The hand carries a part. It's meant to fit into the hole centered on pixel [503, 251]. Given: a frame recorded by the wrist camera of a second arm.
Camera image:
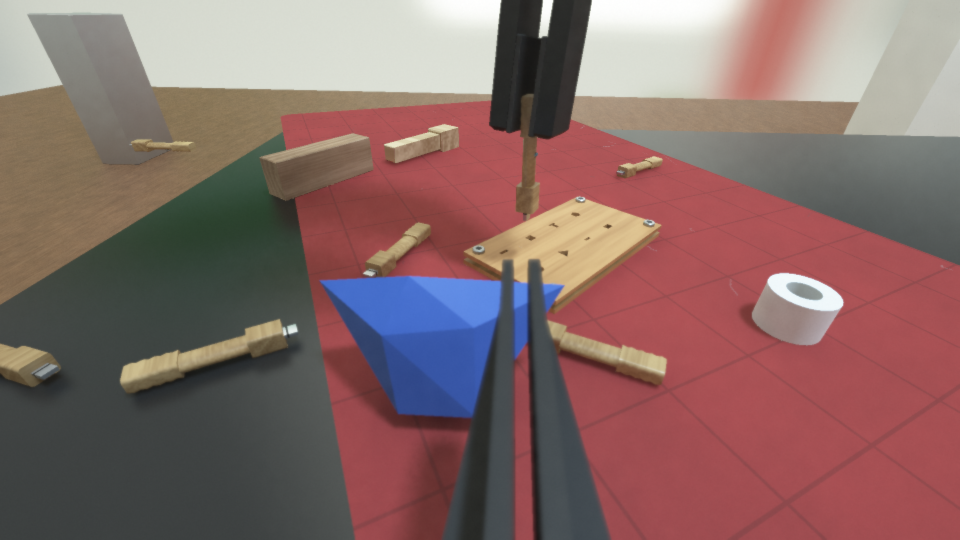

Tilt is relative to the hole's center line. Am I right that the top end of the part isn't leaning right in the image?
Yes

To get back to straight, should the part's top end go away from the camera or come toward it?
Toward

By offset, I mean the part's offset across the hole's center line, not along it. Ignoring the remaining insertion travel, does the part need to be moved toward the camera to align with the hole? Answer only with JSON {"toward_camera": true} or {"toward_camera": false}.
{"toward_camera": false}

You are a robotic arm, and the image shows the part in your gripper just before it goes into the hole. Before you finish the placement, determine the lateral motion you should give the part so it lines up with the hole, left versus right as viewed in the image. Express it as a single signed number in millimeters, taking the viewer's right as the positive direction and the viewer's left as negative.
-10.0 mm

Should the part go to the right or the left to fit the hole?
It should go to the left.

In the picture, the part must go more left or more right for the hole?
More left
